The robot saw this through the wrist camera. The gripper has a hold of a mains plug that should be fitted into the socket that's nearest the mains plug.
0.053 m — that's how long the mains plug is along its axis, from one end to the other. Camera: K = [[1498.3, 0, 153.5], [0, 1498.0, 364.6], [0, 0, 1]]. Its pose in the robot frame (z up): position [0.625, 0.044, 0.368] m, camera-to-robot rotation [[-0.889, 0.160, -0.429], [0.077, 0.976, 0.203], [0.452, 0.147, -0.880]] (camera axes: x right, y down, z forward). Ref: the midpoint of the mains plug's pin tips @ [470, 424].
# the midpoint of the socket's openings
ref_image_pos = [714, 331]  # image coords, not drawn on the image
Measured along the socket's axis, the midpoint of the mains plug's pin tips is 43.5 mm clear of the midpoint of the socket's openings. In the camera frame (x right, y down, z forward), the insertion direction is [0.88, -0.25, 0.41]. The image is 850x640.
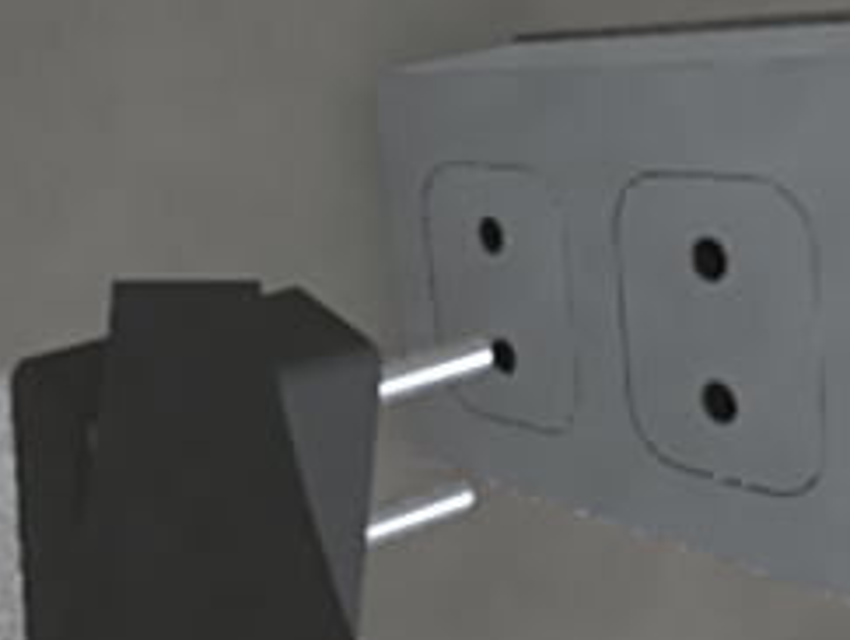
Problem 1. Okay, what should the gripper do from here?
Roll the mains plug 19.0° counterclockwise, as seen from its rear end. Shift the mains plug 1.4 mm up in the image and 5.1 mm farther from the camera. Then push it straight in.
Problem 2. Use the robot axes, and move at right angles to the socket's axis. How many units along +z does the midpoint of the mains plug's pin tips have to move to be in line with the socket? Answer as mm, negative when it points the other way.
-5.2
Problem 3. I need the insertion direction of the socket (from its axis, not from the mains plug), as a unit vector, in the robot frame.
[-1.00, -0.09, 0.00]
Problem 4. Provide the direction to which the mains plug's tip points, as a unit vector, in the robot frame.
[-1.00, -0.09, 0.00]
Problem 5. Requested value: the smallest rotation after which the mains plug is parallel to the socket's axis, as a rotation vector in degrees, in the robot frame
[0, 0, 0]
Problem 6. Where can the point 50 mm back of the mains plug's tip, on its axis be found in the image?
[71, 555]
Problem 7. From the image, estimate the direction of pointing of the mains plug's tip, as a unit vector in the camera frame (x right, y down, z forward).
[0.88, -0.25, 0.41]
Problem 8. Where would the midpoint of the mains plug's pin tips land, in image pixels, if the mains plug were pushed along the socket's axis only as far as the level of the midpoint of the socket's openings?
[746, 333]
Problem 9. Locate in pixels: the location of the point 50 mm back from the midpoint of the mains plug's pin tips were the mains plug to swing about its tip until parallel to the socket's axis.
[71, 555]
